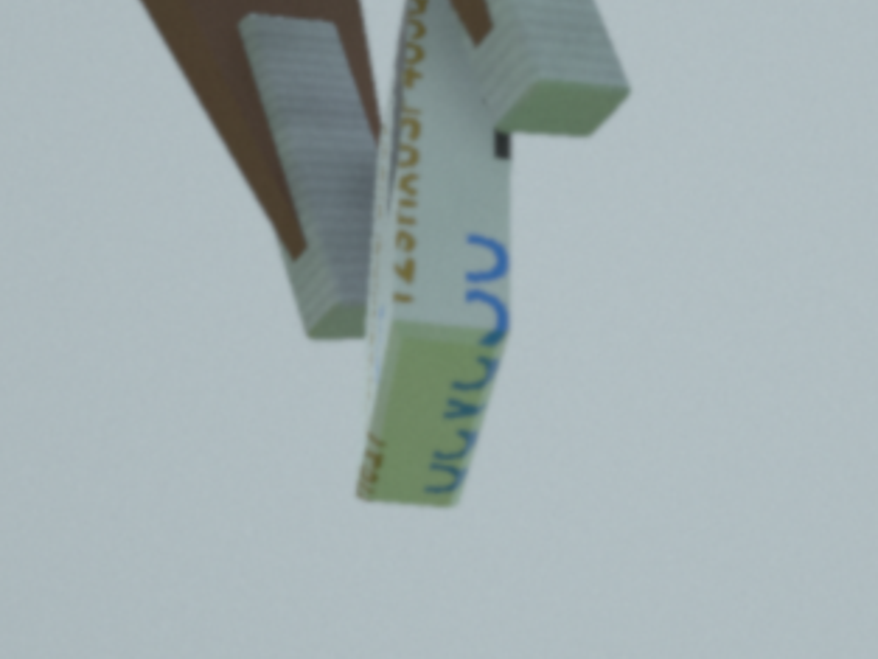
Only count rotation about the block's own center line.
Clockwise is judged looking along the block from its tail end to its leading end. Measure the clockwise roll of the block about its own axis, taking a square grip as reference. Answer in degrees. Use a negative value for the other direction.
21.4
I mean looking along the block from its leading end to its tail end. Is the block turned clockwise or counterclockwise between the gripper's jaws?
Counterclockwise
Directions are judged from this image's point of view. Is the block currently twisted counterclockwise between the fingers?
Yes
